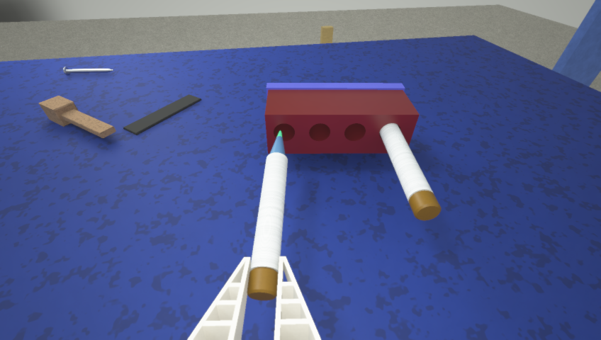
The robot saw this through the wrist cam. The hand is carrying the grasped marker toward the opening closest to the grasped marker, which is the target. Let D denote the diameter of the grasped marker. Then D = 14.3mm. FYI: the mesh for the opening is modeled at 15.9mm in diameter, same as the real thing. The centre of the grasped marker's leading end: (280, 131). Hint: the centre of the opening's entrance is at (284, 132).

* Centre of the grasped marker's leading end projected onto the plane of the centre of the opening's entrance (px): (280, 130)
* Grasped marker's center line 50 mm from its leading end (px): (274, 185)
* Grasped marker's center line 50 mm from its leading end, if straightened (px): (277, 178)
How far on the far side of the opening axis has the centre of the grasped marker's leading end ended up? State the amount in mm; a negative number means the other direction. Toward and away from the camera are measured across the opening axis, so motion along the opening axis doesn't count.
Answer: -2
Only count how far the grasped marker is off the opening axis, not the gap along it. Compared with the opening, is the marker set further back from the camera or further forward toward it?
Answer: Further forward
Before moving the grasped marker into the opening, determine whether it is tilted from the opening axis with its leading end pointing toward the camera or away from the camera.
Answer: Toward
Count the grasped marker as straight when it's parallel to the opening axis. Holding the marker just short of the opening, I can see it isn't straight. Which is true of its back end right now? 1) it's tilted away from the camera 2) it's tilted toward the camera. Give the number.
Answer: 1
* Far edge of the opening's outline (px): (283, 141)
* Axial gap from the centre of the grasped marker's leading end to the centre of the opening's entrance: 2 mm
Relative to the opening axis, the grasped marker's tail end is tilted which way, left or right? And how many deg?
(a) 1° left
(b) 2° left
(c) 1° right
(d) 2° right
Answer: b
